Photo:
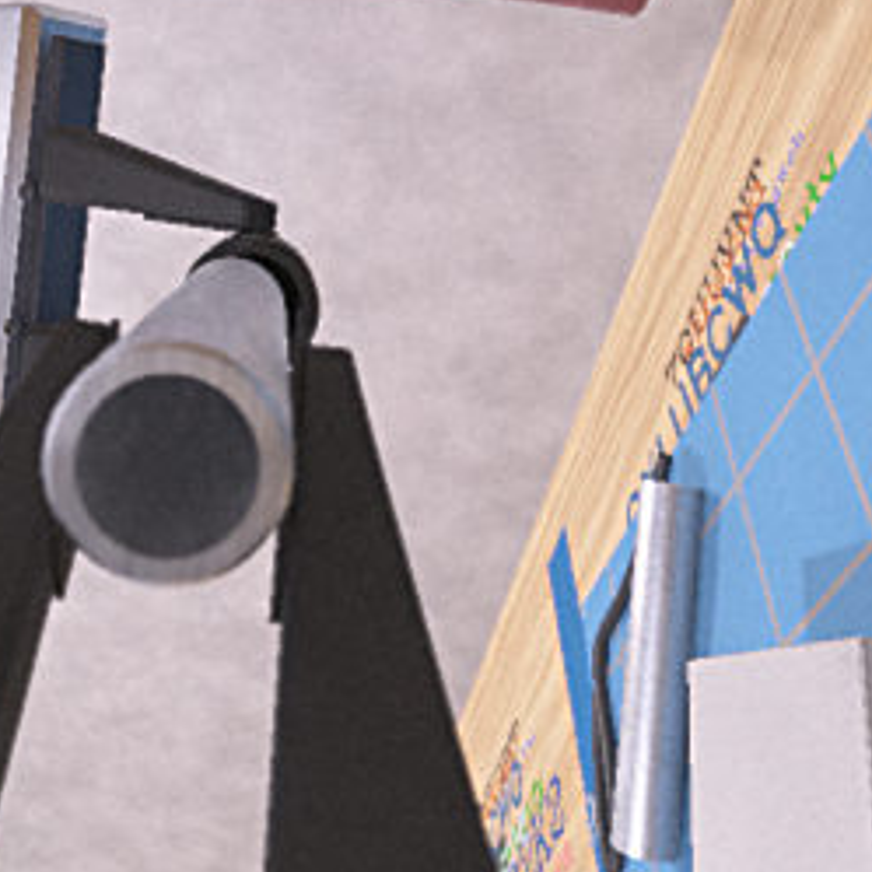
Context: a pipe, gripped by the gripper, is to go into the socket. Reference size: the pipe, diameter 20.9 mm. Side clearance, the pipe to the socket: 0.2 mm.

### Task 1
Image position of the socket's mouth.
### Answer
(249, 307)
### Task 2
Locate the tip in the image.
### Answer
(230, 312)
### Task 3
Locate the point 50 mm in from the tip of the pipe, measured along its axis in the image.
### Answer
(215, 348)
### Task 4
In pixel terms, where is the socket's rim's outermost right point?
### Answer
(302, 307)
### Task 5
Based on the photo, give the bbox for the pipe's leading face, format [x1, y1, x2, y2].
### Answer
[176, 258, 284, 366]
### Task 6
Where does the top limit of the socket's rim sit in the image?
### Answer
(249, 254)
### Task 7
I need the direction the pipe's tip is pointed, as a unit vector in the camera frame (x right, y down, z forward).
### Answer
[0.01, -0.01, 1.00]
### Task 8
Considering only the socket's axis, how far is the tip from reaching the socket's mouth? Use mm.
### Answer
Unclear when looking along the axis: about 0 to 21 mm. A look from the side would settle it.
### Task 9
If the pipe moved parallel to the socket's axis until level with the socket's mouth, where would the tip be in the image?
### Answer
(232, 307)
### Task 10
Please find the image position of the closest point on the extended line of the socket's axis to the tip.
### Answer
(248, 311)
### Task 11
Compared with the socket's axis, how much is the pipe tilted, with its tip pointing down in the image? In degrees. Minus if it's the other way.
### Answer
0
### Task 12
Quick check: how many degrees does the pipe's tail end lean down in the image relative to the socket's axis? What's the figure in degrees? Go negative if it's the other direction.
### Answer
0
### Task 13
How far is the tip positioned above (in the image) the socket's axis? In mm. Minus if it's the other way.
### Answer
-0.1
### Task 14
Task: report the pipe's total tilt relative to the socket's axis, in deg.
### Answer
0°
